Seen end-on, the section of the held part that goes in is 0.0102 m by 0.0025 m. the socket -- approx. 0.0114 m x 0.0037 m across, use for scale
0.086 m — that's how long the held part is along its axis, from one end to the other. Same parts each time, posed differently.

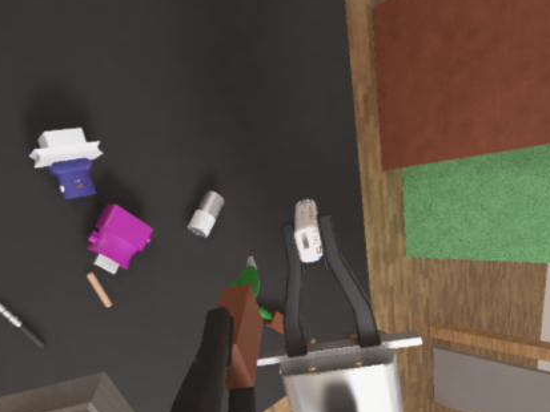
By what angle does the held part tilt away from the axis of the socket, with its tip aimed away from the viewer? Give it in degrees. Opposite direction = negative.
0

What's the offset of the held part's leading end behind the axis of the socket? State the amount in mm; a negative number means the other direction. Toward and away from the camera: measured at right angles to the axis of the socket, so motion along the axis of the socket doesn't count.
4

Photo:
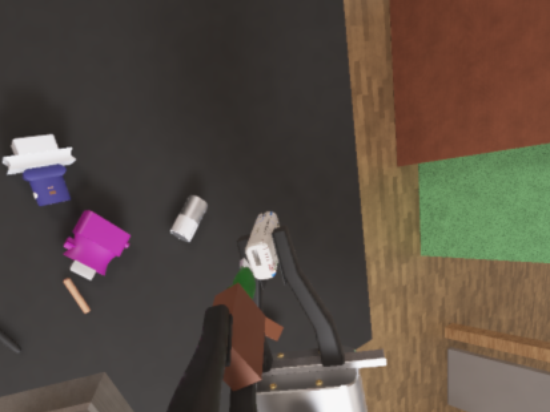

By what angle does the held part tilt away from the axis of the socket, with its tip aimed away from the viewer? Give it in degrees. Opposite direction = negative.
3

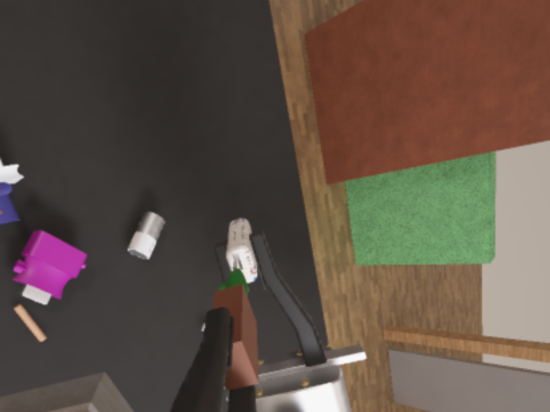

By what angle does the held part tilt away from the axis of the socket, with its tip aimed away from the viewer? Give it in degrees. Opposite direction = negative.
0

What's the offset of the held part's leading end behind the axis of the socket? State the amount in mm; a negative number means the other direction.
0

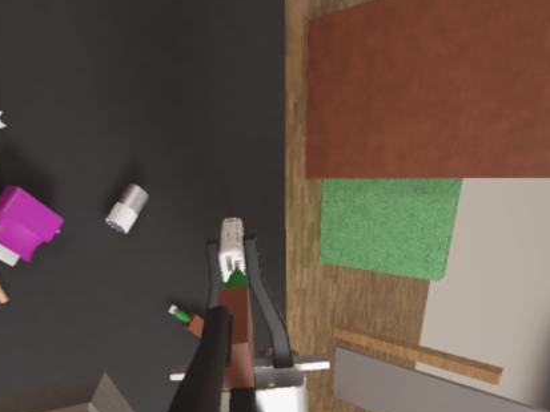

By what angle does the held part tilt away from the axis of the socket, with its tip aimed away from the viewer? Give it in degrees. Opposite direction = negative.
3

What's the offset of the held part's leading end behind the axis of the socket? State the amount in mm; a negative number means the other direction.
-4

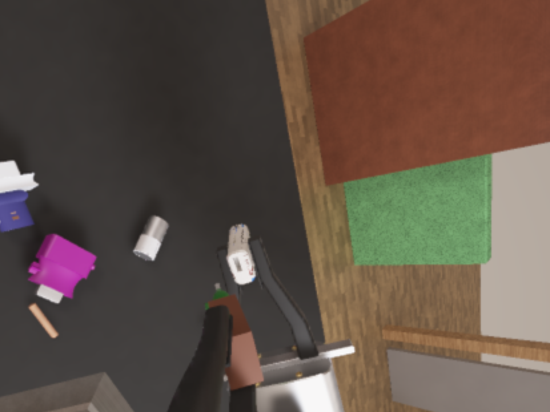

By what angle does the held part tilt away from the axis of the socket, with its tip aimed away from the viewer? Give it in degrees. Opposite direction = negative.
13

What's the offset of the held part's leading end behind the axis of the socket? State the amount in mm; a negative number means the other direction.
4

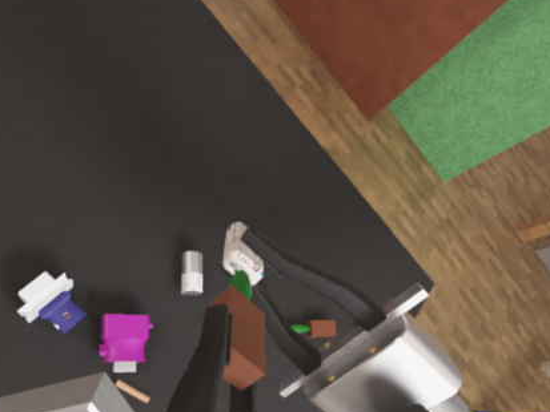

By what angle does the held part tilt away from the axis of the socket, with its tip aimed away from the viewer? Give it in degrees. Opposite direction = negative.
1

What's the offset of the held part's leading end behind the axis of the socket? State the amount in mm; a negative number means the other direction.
-1

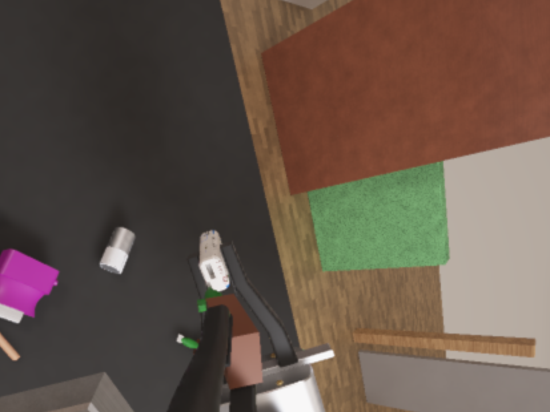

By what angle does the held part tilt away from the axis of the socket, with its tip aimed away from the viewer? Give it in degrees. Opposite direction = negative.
9

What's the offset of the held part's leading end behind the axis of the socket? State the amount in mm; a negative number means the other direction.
3

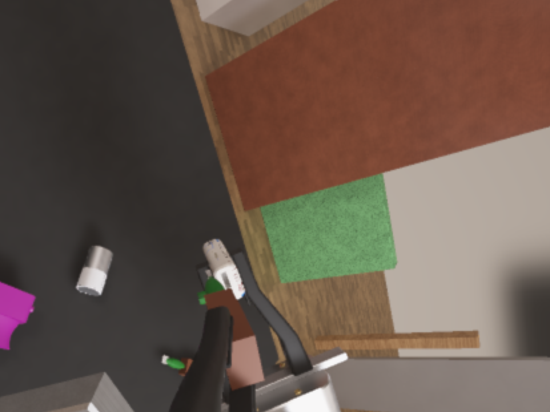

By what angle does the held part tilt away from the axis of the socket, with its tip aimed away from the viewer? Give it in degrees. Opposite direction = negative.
0

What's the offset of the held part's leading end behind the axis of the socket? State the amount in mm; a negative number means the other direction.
-7
